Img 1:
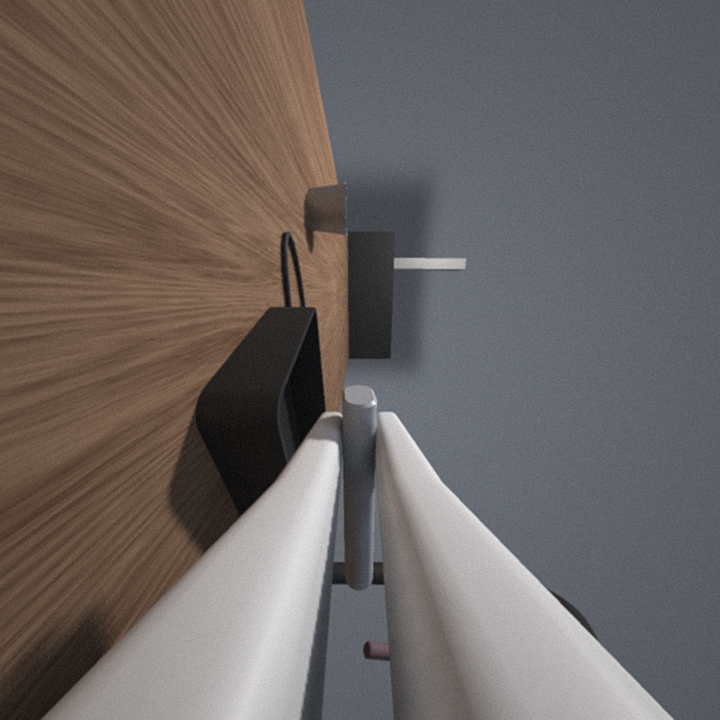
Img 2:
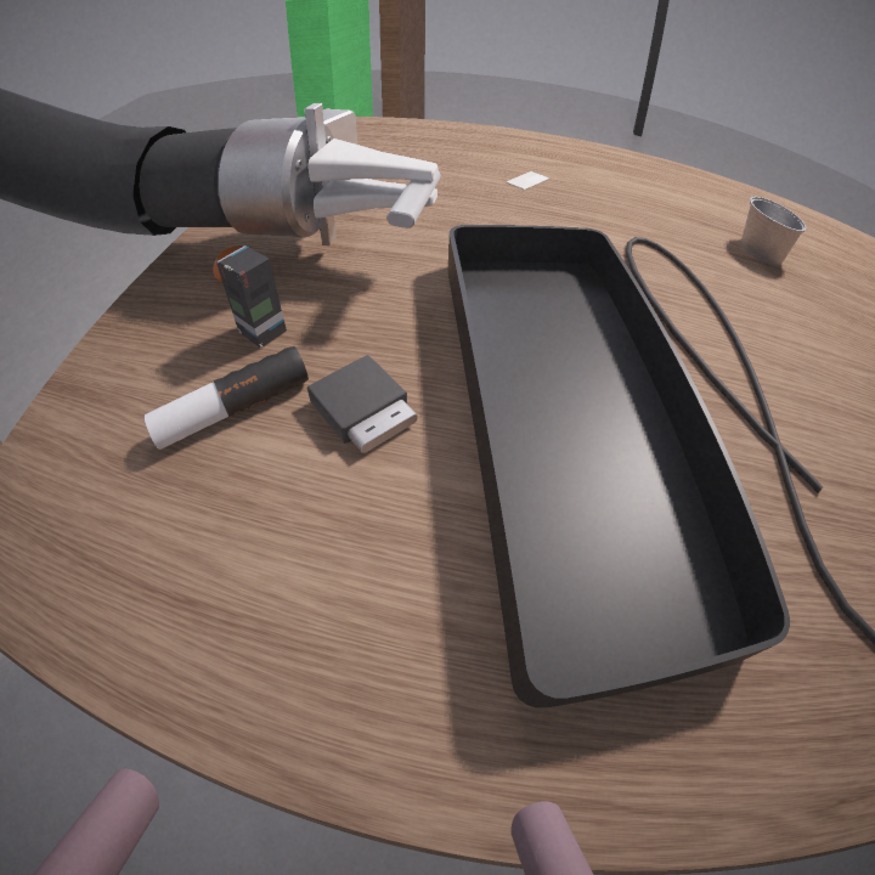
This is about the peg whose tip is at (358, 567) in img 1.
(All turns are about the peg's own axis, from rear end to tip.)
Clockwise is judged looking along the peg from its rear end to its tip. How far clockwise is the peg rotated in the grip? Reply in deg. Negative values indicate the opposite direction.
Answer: -5.4
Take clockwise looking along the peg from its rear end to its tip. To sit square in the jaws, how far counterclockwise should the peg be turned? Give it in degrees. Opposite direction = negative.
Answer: -5.4
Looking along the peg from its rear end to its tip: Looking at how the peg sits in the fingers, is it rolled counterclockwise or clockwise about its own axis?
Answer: counterclockwise
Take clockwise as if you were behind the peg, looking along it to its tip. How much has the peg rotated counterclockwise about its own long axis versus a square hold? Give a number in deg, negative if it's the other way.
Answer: 5.4
